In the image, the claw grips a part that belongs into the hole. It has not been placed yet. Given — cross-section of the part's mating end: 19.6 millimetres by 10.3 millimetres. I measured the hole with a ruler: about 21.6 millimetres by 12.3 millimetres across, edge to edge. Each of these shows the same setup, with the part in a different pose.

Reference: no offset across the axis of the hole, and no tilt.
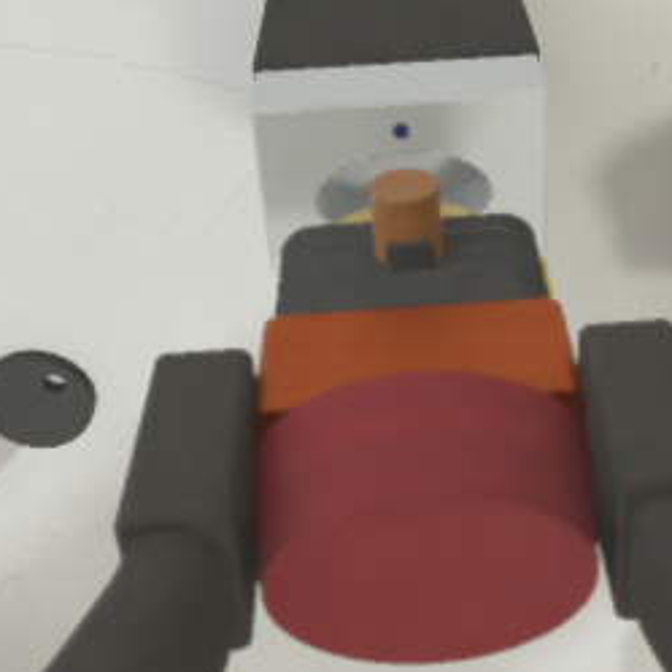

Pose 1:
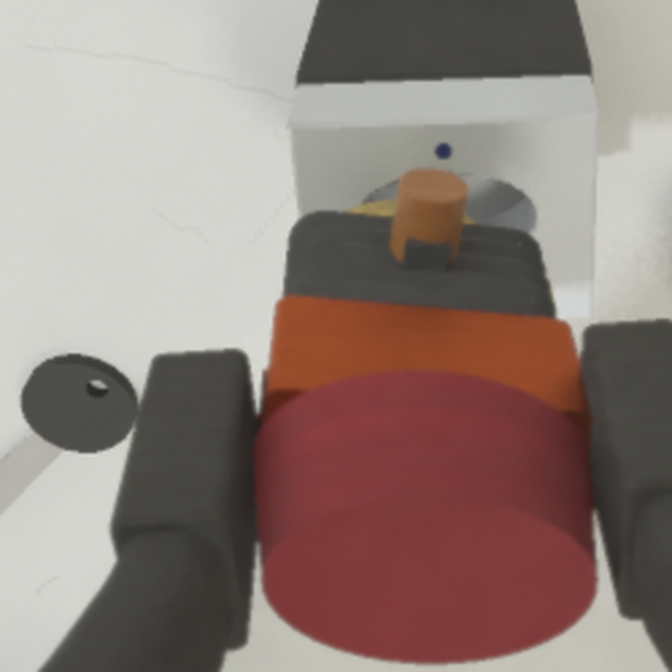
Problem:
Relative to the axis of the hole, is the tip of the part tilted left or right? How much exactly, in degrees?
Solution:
Left, 4°

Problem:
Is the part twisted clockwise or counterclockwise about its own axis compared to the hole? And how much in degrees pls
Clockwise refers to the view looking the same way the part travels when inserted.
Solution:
Clockwise, 11°

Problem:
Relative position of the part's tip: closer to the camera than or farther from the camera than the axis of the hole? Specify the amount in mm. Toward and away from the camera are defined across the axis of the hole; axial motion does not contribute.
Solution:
Farther, 0.6 mm

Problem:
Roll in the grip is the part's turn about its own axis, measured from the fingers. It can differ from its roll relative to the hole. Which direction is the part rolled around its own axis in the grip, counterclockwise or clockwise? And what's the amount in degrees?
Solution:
Clockwise, 11°

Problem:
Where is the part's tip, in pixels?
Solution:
[408, 237]

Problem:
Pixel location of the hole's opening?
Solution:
[446, 219]

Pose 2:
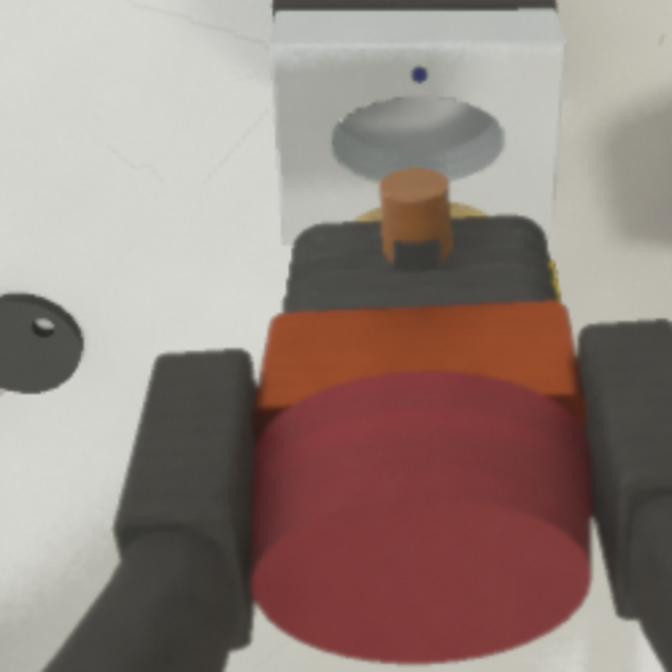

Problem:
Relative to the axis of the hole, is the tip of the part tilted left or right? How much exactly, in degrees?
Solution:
Right, 2°

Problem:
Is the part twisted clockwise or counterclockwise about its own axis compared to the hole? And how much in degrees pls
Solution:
Counterclockwise, 3°

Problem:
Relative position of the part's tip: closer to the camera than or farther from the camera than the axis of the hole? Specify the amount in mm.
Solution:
Farther, 5.4 mm

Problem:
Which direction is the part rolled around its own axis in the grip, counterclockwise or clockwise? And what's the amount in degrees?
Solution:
0°

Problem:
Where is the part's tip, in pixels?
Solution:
[421, 236]

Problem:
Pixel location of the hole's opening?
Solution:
[418, 142]

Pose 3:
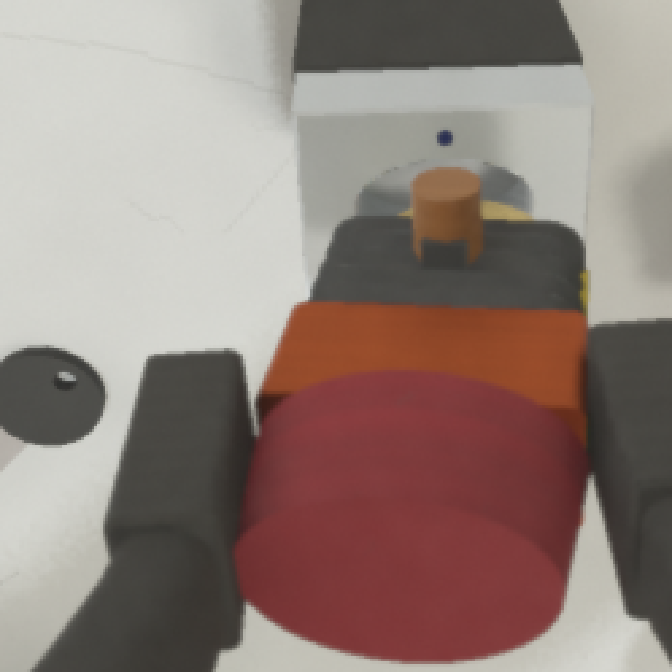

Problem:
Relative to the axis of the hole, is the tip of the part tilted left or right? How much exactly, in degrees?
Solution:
Right, 11°

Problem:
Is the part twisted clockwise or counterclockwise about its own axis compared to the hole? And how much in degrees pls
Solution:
Counterclockwise, 2°

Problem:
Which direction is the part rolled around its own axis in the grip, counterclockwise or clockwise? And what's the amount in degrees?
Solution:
0°

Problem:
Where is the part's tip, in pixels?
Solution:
[467, 235]

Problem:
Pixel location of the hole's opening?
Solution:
[445, 205]

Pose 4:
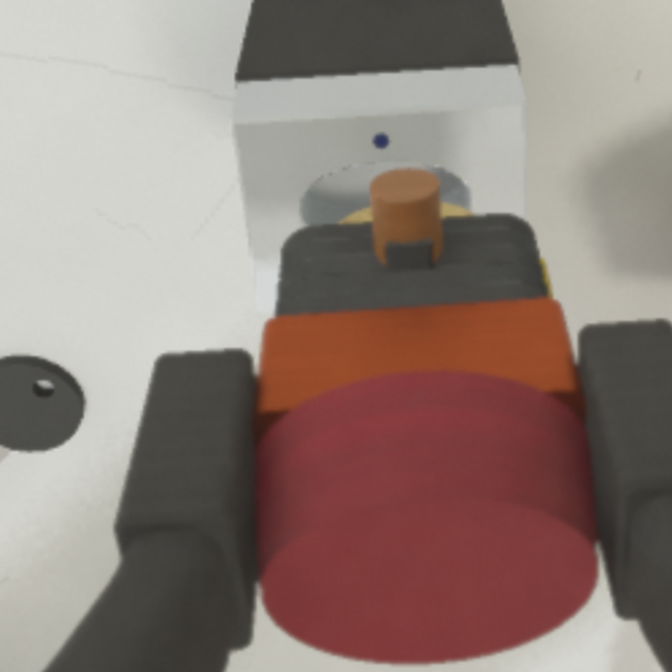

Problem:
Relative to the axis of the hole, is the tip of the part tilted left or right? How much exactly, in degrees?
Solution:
0°

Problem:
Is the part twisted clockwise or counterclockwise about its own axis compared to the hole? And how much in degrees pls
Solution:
0°

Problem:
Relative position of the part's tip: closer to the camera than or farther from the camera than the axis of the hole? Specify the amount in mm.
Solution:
Closer, 1.6 mm

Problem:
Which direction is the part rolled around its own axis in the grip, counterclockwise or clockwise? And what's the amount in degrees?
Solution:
0°

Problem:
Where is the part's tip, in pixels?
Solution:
[408, 237]

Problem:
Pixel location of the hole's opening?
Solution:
[386, 206]

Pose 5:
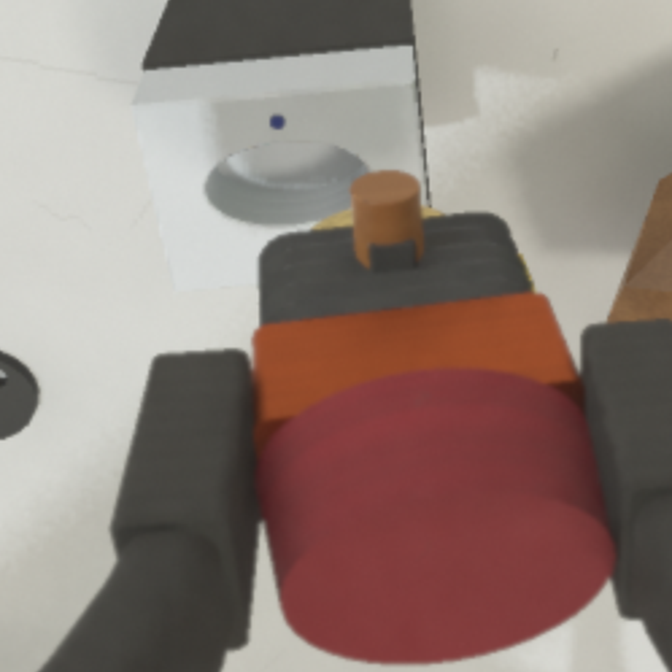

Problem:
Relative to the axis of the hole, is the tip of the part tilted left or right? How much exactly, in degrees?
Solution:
Left, 5°

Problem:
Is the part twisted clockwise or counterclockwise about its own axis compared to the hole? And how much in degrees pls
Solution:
Clockwise, 2°

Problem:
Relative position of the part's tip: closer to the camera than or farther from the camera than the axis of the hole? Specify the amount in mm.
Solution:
Closer, 2.7 mm

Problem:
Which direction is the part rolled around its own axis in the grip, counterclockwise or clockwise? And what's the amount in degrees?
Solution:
0°

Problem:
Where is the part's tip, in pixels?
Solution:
[379, 240]

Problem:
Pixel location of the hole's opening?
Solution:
[288, 185]

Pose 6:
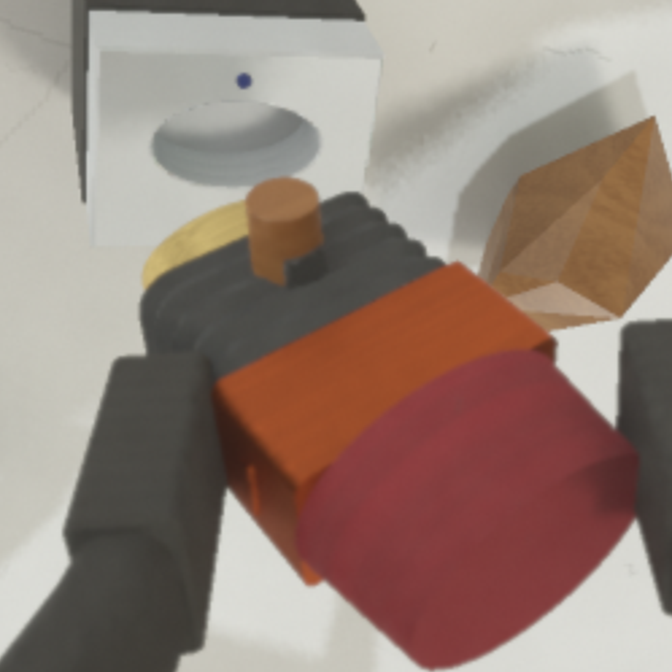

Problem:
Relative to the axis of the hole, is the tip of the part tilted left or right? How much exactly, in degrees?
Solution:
Left, 20°

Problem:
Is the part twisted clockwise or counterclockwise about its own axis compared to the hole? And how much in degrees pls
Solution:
Counterclockwise, 12°

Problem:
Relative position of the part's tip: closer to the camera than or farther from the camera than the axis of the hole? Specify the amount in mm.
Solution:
Closer, 1.8 mm

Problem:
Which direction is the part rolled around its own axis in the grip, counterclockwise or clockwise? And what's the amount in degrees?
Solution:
Clockwise, 3°

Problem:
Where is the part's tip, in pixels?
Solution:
[218, 244]

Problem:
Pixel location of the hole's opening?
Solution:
[238, 146]

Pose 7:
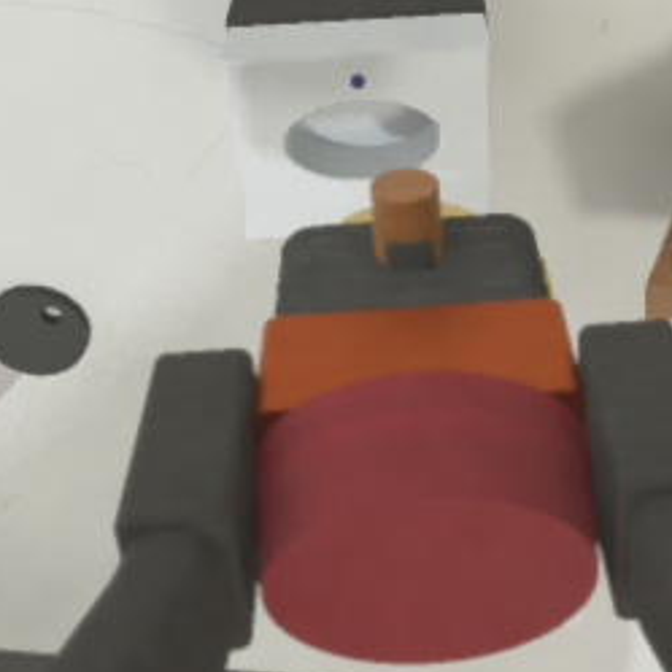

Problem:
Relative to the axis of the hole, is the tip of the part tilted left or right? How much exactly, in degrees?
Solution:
0°

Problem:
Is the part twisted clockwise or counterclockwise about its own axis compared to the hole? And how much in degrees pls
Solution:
0°

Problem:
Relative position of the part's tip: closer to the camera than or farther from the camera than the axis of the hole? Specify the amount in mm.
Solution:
Closer, 2.2 mm

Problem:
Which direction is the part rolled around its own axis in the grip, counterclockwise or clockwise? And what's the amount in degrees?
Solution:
0°

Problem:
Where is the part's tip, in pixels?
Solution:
[408, 237]

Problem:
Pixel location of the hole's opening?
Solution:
[363, 141]
